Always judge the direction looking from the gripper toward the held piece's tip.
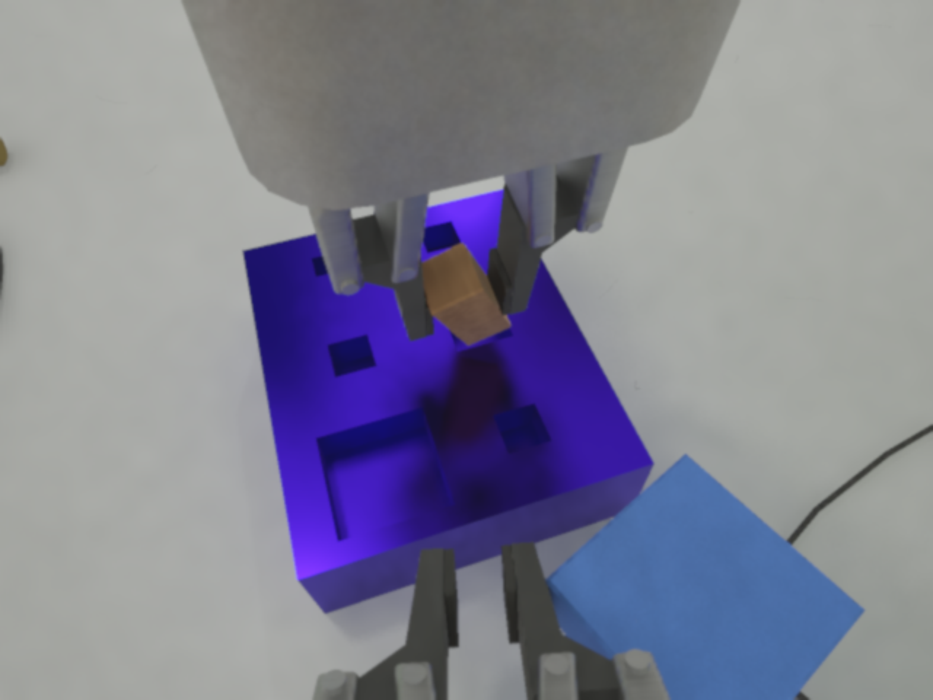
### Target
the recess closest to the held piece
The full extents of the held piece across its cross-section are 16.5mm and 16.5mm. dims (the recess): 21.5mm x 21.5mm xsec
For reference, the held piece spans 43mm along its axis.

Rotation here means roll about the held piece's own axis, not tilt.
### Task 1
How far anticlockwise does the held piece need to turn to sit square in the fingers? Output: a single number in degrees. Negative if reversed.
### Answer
-3
